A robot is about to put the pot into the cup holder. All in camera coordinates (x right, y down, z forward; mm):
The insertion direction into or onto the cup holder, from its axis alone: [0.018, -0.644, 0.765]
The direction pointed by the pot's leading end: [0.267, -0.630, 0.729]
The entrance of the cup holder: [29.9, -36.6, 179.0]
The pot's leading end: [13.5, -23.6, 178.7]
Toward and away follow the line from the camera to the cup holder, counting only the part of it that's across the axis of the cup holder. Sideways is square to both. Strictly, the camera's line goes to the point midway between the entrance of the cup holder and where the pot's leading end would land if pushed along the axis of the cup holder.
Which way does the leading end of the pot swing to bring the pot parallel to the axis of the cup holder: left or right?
Left
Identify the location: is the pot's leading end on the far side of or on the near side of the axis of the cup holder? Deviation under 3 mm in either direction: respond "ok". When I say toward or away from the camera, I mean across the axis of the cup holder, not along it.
Far side
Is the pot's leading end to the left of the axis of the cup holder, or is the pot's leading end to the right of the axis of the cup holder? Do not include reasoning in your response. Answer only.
Left
